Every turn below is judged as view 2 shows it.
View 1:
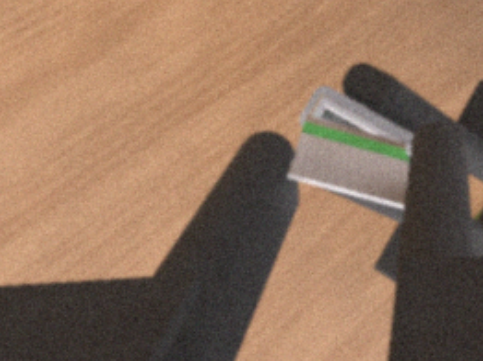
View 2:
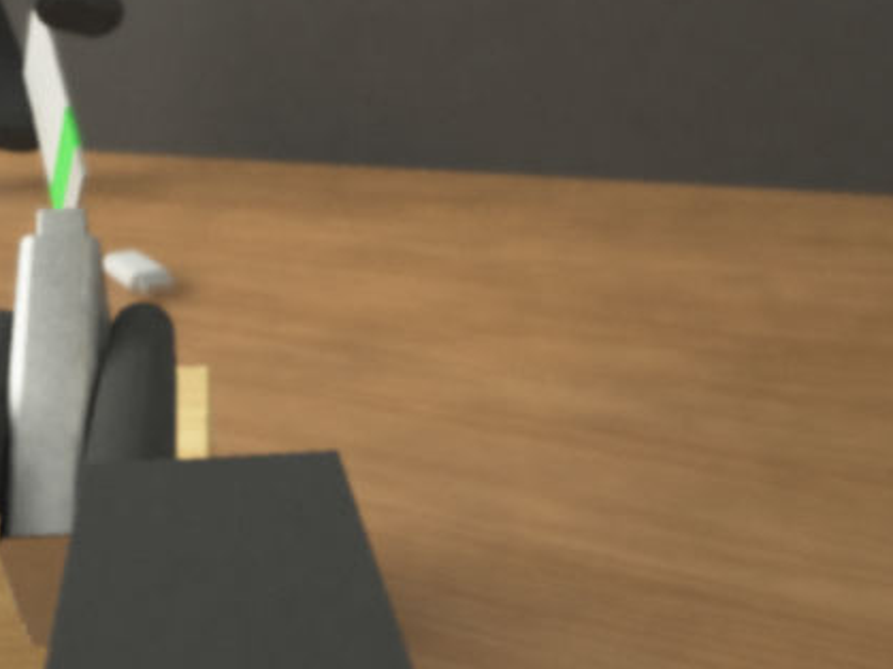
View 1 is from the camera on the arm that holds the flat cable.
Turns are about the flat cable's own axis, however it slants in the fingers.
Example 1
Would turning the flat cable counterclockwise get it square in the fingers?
no
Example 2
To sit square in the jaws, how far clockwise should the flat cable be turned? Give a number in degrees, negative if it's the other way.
21
